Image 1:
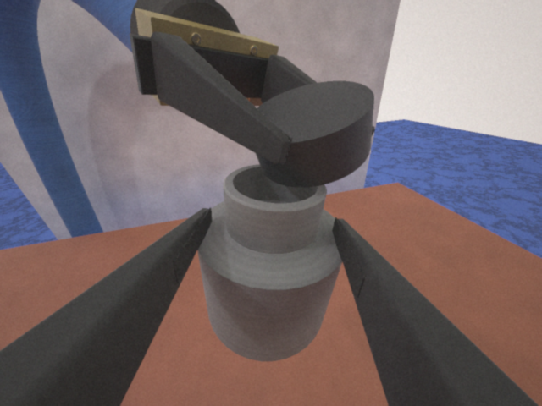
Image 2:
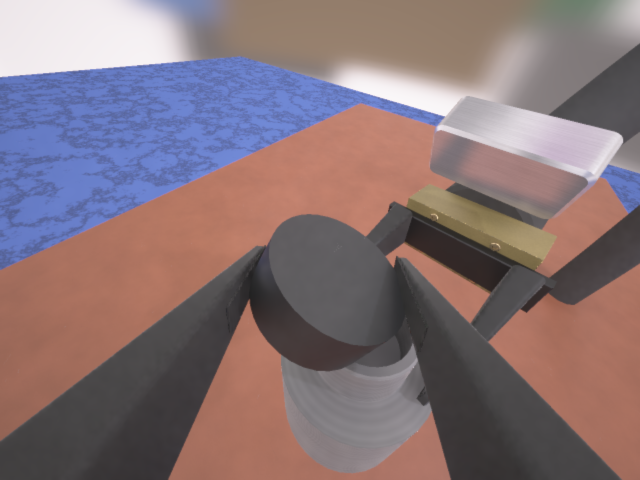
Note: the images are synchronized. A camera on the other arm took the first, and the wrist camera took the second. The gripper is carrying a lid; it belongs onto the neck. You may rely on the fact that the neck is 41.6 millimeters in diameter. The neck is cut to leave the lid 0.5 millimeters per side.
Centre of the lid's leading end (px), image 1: (311, 150)
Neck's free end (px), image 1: (275, 181)
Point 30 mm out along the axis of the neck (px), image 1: (281, 99)
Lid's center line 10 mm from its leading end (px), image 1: (308, 130)
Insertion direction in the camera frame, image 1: [-0.06, 0.86, 0.52]
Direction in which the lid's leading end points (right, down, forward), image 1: [0.27, 0.67, 0.69]
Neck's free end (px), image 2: (367, 320)
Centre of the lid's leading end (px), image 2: (315, 299)
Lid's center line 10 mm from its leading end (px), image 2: (328, 284)
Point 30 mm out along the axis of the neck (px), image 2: (385, 264)
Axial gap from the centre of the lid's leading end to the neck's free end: 10 mm
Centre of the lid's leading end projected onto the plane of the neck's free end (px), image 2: (313, 315)
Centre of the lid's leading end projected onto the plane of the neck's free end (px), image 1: (308, 171)
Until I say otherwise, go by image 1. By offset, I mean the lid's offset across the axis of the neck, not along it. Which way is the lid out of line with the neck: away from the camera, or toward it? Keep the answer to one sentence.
It is out of line away from the camera.
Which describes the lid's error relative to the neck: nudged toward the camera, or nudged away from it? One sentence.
It's nudged away from the camera.
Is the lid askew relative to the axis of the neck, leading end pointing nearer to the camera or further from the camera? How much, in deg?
18° further
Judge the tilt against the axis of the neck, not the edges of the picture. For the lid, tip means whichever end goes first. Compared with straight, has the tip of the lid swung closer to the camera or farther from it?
farther
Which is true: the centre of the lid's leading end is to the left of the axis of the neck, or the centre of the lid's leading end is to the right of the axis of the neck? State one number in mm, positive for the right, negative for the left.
14
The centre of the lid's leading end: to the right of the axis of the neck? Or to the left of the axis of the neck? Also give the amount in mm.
14 mm right
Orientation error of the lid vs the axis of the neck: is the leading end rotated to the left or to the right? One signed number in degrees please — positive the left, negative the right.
-17
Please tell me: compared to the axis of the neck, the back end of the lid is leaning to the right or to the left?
Left
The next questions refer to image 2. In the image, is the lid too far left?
Yes
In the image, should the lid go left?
No
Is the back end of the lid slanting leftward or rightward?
It slants rightward.
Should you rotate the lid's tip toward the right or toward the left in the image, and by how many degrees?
Toward the right, 24°
